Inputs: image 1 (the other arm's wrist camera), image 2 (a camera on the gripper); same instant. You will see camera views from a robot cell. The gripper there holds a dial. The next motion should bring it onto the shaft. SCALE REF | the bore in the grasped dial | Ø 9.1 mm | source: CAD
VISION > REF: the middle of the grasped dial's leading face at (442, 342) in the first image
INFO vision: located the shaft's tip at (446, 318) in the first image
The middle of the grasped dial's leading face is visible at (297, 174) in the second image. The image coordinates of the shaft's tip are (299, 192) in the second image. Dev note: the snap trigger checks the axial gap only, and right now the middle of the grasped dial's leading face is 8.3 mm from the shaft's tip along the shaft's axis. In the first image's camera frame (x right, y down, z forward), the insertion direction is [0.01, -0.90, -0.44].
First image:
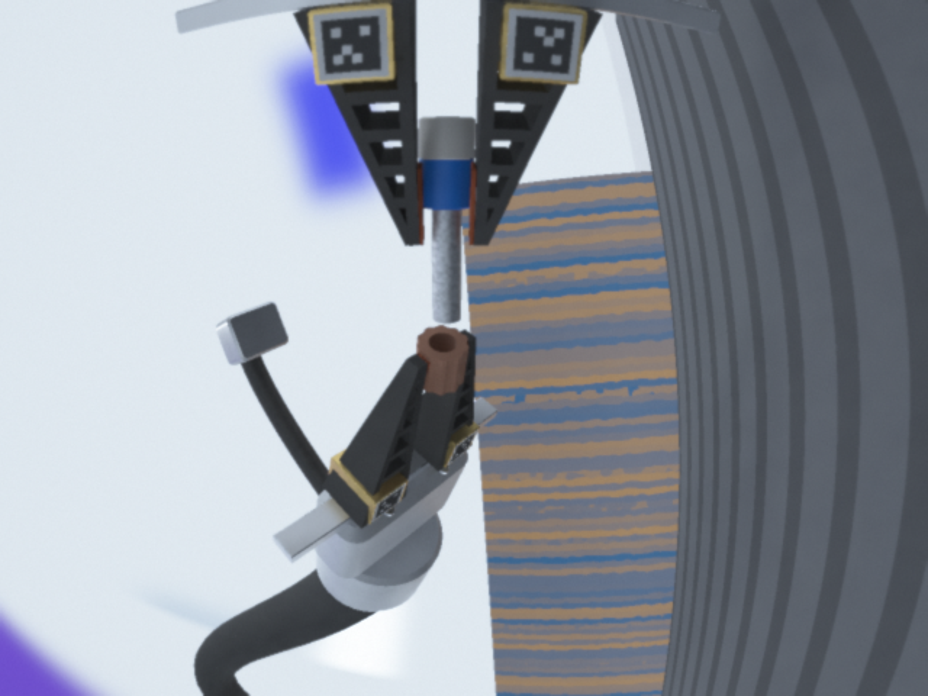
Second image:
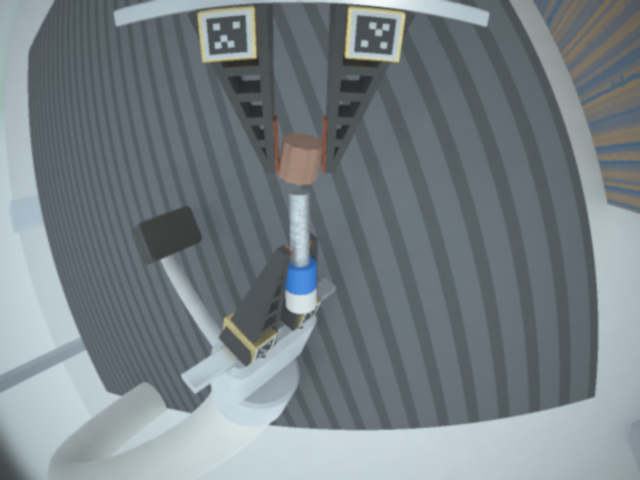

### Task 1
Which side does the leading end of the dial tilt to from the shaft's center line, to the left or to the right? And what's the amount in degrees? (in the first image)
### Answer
5° right
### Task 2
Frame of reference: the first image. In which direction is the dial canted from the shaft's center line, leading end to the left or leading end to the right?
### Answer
Right
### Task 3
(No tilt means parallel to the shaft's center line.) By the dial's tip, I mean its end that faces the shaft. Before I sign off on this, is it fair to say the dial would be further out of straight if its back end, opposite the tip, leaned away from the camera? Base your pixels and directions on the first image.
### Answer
Yes
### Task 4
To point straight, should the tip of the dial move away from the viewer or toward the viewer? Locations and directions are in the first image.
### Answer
away
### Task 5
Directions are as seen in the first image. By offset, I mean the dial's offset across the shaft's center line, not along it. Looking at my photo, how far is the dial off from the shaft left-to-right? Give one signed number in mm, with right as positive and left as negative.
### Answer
-1.4 mm
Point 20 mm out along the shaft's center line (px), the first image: (447, 374)
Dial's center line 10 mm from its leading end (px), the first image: (440, 364)
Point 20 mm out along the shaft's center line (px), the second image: (298, 146)
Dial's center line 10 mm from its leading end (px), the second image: (301, 153)
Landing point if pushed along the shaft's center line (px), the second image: (297, 193)
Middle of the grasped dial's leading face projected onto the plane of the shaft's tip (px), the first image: (442, 318)
